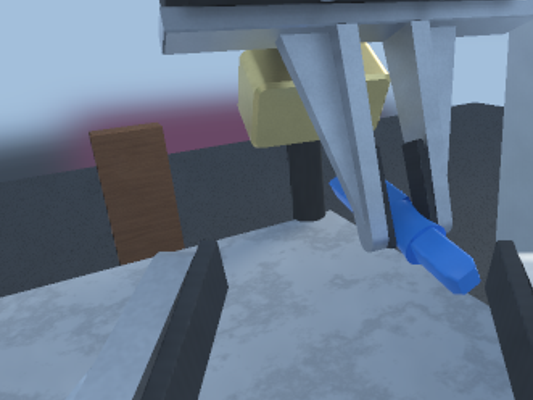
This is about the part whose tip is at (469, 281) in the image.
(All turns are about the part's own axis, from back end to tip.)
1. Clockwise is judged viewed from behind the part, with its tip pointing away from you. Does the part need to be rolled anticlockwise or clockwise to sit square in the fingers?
Anticlockwise
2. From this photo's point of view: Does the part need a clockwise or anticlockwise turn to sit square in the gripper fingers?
Clockwise
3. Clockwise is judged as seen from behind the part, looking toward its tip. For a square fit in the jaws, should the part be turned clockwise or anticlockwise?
Anticlockwise
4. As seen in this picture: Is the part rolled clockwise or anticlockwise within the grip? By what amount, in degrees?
27.1° anticlockwise
